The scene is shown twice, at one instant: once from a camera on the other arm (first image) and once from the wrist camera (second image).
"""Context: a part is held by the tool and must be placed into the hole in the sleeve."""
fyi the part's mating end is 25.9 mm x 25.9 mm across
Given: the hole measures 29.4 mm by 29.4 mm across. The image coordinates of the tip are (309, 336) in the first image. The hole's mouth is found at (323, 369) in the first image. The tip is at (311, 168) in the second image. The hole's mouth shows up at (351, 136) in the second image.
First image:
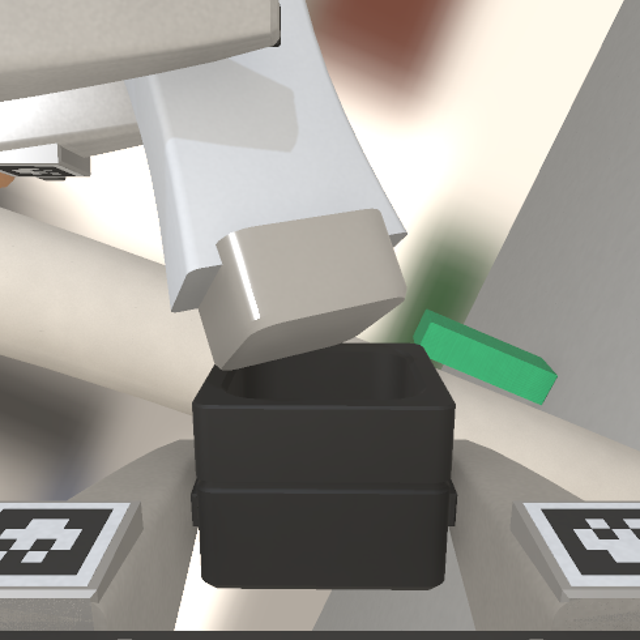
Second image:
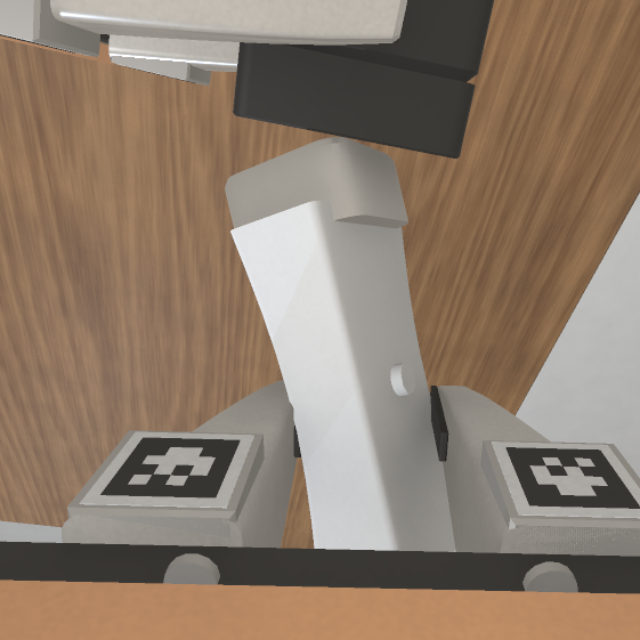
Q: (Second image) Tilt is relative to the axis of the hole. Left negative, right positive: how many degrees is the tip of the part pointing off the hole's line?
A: -22°

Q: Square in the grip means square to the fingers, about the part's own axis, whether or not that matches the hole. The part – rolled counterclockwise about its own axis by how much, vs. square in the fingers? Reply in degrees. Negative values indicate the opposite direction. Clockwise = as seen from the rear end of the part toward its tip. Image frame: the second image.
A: 27

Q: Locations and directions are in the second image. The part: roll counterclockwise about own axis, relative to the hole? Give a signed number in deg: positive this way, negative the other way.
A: 26

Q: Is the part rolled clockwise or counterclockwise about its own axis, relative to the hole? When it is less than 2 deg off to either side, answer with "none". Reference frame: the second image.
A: counterclockwise

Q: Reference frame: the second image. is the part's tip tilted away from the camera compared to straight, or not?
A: yes

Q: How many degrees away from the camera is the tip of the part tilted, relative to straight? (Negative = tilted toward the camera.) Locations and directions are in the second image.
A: 21°

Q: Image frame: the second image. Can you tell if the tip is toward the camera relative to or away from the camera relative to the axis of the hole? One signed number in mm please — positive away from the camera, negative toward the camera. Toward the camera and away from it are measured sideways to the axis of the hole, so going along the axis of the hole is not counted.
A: -2
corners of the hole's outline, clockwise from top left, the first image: (244, 347), (403, 347), (426, 398), (221, 396)
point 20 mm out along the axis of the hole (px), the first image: (324, 245)
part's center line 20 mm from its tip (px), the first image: (270, 216)
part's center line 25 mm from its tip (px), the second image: (341, 298)
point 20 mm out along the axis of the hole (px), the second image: (334, 240)
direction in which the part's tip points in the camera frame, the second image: [-0.23, -0.97, -0.01]
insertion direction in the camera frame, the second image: [0.18, -0.93, -0.32]
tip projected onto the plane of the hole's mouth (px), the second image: (316, 129)
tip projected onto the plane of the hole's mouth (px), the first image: (309, 380)
